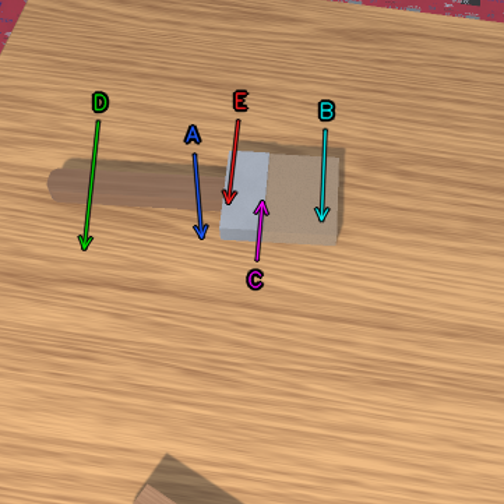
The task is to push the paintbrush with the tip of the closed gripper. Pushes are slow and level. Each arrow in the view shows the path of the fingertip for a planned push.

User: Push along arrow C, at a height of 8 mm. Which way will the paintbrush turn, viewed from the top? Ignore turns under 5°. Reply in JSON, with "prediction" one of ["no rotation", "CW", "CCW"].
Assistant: {"prediction": "CCW"}

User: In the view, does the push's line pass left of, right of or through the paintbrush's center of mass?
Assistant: Right of it

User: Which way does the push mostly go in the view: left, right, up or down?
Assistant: up

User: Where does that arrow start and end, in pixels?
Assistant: From [257, 260] to [262, 202]
